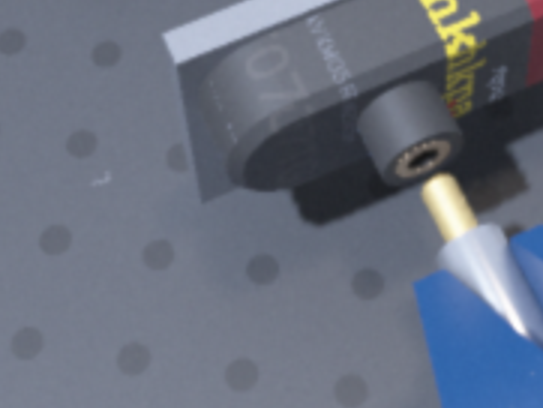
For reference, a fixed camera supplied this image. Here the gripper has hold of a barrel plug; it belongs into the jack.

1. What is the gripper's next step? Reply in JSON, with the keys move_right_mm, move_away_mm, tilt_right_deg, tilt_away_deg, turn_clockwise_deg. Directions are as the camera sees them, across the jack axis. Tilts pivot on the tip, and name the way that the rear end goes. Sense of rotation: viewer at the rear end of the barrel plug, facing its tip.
{"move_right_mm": 0.0, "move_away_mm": -0.1, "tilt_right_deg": 0, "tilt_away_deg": 0, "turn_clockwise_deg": 0}

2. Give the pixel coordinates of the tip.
[435, 182]

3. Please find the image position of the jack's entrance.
[423, 158]

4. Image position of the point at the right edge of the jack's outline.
[439, 149]

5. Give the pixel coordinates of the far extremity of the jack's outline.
[426, 165]

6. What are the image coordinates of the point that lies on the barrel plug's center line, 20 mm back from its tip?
[495, 298]

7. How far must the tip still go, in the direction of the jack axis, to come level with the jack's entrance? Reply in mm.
4.2 mm

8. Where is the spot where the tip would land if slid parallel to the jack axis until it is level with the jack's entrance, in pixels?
[423, 158]

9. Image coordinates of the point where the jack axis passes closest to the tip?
[435, 182]
